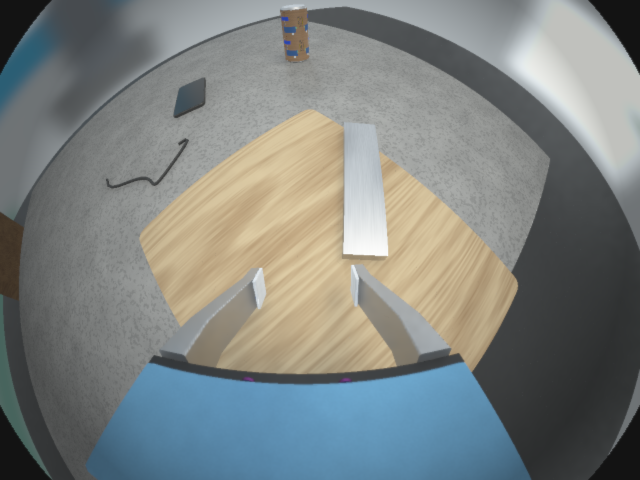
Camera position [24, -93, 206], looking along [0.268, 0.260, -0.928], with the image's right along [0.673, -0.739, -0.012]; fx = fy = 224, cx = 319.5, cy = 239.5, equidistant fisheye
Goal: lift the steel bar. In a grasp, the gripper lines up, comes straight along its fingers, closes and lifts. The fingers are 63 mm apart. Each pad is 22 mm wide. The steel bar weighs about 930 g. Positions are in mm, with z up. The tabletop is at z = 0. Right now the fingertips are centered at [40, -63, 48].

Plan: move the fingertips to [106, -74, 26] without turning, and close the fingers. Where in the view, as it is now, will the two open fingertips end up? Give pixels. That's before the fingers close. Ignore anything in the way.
[333, 239] and [402, 237]

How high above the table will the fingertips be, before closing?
26 mm

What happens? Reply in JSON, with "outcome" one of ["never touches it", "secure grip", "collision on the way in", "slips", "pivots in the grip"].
{"outcome": "never touches it"}

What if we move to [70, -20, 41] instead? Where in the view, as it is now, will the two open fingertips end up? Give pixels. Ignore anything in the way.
[258, 222] and [333, 219]
